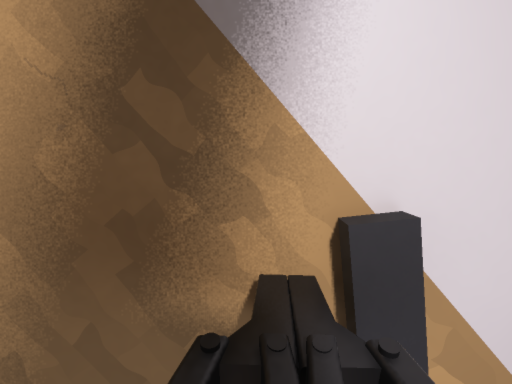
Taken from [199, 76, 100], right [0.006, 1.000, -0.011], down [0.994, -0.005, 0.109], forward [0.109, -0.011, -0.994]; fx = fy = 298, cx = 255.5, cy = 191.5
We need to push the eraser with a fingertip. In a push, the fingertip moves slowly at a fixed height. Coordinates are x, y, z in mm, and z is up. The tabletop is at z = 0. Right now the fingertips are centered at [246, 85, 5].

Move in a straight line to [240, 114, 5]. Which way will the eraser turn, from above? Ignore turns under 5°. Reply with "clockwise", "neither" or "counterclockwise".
clockwise
